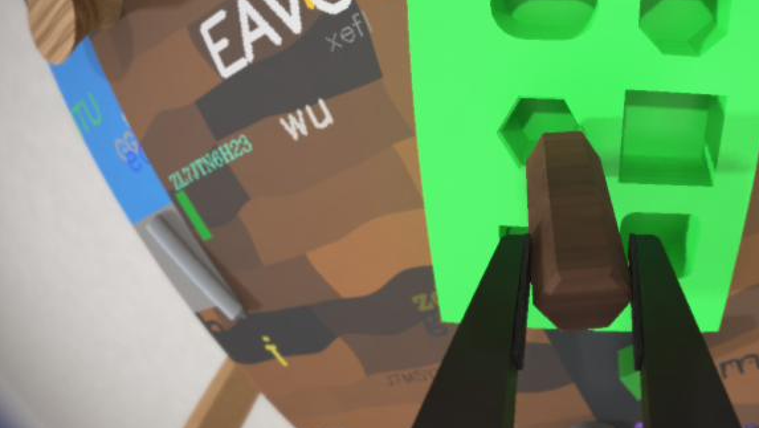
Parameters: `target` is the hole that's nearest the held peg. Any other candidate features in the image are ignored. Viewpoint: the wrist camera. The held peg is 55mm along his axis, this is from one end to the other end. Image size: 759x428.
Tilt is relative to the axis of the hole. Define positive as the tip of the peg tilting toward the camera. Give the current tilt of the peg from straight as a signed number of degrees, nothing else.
6

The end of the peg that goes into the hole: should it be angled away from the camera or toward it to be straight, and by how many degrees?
Away from the camera, 6°

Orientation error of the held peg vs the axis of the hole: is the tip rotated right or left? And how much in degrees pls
8 deg left

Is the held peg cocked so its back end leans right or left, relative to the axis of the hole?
Right

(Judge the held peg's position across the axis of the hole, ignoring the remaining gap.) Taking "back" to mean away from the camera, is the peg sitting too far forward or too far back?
too far back

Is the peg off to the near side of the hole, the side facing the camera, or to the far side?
far

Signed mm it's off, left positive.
-6.9 mm

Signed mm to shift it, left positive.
6.9 mm
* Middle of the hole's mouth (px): [542, 134]
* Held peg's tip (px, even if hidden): [562, 157]
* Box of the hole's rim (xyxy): [502, 99, 582, 168]
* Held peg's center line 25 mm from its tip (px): [570, 212]
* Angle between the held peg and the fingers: 11 deg
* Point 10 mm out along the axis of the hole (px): [538, 149]
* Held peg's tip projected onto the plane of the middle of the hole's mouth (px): [563, 151]
